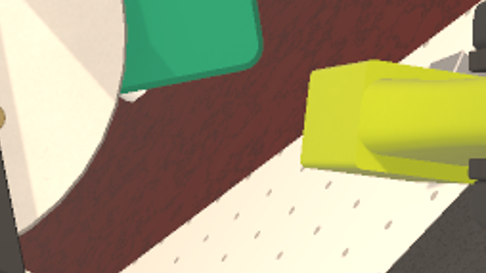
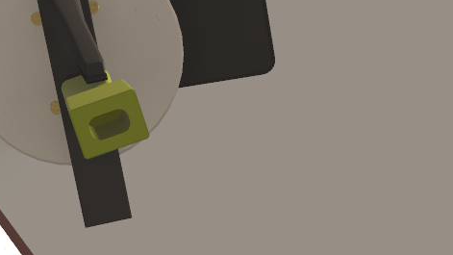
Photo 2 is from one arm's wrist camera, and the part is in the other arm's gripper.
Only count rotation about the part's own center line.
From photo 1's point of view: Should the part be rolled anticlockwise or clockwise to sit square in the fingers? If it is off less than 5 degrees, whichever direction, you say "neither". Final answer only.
Anticlockwise
